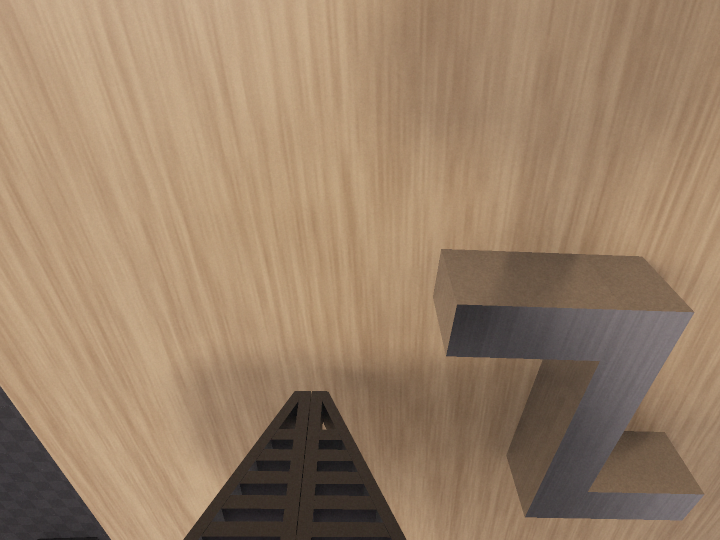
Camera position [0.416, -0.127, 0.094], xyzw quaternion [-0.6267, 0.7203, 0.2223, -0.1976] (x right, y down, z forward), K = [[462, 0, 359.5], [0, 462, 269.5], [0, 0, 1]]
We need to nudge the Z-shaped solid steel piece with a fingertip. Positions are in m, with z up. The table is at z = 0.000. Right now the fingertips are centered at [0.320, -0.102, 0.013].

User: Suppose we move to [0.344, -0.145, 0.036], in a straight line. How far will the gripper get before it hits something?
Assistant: All the way

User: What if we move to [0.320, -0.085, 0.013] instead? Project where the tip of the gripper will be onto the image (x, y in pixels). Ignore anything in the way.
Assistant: [251, 407]

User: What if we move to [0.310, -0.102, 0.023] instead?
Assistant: [316, 457]

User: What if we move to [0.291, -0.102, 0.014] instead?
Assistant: [330, 467]
